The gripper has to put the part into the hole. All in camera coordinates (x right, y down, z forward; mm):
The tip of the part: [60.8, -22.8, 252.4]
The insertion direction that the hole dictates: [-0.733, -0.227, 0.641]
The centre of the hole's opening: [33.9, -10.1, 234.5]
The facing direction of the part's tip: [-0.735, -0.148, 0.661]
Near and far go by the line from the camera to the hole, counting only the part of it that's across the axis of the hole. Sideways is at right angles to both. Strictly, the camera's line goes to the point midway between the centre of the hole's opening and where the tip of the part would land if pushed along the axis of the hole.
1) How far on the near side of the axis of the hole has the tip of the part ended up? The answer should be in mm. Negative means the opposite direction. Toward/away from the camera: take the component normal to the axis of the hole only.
-30.3

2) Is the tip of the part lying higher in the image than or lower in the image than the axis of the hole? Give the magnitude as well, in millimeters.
16.0 mm higher

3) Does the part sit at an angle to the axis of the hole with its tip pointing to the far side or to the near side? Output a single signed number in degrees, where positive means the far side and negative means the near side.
1

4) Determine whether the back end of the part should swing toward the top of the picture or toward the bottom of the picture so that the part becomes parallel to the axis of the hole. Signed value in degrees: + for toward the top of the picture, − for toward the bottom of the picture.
-5
